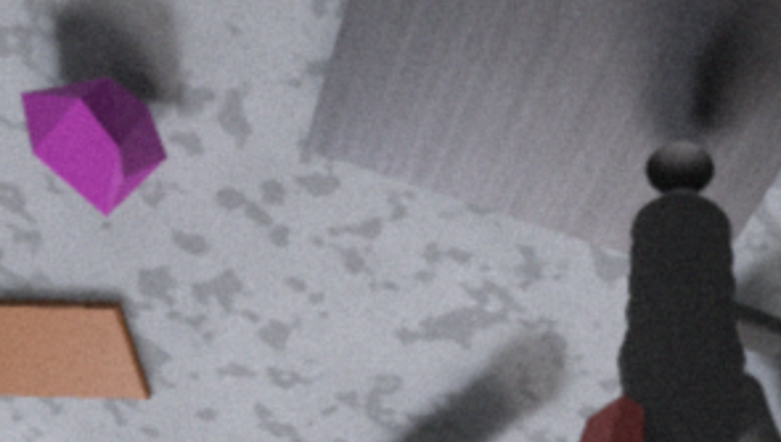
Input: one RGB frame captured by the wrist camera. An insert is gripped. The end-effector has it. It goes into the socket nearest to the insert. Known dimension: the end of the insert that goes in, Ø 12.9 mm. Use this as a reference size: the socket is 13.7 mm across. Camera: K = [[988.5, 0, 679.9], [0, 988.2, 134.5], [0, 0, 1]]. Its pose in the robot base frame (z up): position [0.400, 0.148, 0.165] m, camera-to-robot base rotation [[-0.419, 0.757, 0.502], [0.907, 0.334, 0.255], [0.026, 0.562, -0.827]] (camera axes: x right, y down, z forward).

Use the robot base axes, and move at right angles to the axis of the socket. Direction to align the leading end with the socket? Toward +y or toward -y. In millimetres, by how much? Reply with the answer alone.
-y, 0.7 mm
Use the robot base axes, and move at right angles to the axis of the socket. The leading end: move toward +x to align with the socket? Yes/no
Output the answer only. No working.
no
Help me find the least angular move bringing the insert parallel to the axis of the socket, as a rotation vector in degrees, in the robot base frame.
[-2, 1, 0]
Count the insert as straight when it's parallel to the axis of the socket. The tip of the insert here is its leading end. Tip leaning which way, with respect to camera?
Away from the camera.
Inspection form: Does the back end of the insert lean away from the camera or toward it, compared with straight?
The back end leans 2° toward the camera.
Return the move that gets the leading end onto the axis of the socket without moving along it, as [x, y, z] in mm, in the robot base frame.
[-1.5, -0.7, 0.0]
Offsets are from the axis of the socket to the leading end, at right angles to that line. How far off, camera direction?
1.6 mm too far from the camera.
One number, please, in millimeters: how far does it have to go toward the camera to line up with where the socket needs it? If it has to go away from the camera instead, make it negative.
+1.6 mm
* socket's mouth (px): (680, 170)
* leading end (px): (681, 213)
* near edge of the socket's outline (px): (678, 141)
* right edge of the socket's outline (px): (715, 168)
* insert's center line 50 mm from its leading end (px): (681, 423)
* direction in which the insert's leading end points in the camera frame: [0.00, -0.54, 0.84]
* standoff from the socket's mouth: 11.5 mm
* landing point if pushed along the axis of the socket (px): (679, 177)
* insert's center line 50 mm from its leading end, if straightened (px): (690, 429)
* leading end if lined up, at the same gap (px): (681, 206)
